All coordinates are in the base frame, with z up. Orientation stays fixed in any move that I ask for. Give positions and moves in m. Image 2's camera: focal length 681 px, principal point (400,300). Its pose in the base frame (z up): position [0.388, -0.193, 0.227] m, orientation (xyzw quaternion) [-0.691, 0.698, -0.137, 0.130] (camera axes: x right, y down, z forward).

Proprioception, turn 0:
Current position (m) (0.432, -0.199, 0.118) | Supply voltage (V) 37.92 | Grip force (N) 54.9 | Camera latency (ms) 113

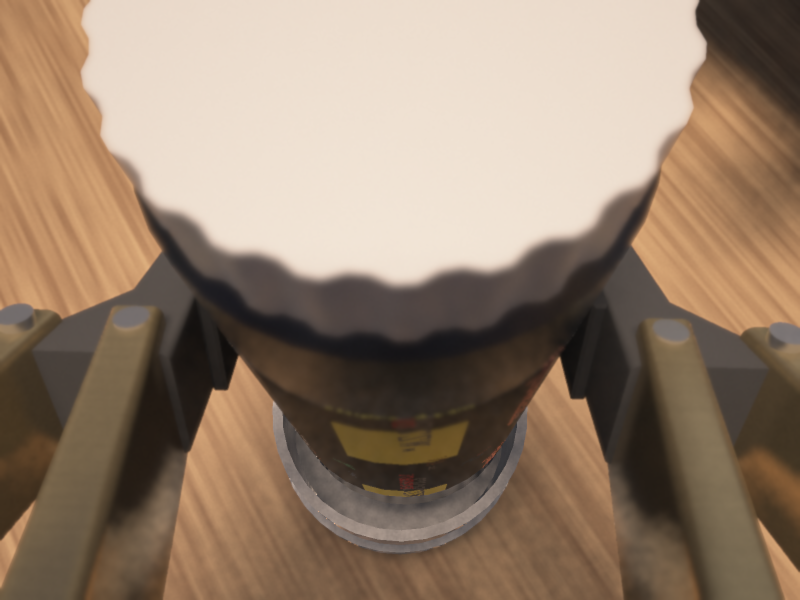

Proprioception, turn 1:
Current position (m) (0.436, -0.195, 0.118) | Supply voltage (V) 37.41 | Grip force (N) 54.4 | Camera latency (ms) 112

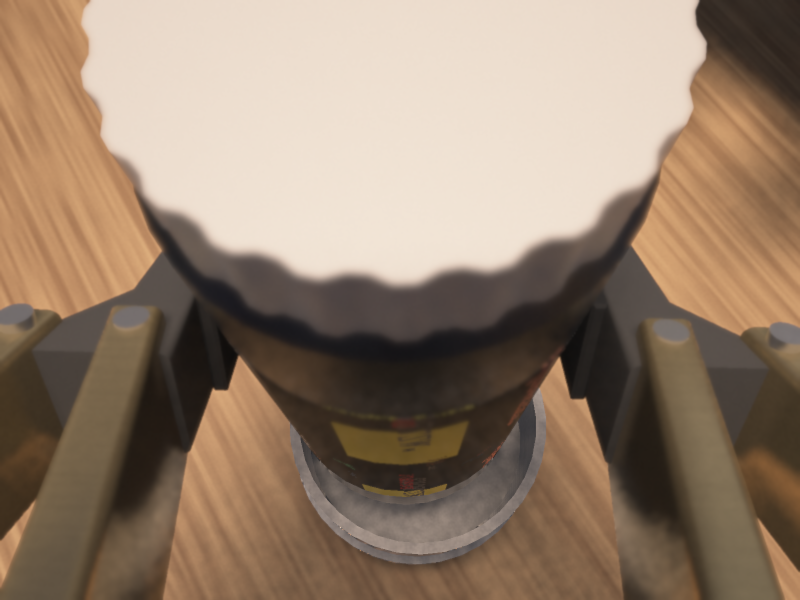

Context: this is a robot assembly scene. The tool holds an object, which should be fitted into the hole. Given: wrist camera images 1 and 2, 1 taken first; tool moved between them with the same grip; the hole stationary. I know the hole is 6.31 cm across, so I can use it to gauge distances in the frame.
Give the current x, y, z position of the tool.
(0.436, -0.195, 0.118)
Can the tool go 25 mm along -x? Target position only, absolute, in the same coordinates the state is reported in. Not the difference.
(0.411, -0.195, 0.118)
